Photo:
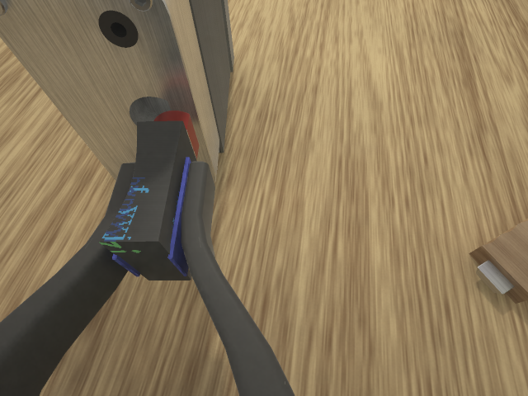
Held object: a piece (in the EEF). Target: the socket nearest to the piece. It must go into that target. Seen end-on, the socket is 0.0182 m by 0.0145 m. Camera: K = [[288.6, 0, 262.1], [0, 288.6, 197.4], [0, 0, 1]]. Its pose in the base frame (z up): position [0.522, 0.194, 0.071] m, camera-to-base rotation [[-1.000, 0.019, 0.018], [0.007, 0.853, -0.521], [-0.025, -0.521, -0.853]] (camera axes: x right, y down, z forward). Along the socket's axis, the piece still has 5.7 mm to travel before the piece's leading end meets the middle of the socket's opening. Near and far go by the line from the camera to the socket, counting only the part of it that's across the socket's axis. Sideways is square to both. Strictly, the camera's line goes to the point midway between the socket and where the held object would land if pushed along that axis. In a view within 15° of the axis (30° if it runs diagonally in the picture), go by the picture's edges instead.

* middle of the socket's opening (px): [158, 118]
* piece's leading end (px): [180, 129]
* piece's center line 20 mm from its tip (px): [170, 179]
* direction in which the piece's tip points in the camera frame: [0.00, -0.85, 0.52]
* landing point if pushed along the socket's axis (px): [182, 117]
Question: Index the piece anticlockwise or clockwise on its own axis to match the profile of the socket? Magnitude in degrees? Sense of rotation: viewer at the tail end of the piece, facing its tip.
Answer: 0°
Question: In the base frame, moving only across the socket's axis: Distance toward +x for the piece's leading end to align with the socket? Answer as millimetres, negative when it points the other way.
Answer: 8.5
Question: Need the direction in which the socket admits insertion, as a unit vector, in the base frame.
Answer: [0.00, -1.00, 0.00]
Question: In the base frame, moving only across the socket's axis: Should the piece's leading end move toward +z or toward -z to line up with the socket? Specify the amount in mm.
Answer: 0.3 mm -z
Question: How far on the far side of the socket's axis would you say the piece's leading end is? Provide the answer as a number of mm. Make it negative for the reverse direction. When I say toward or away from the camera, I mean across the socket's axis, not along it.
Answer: -4.0
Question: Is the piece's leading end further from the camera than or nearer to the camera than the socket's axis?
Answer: nearer
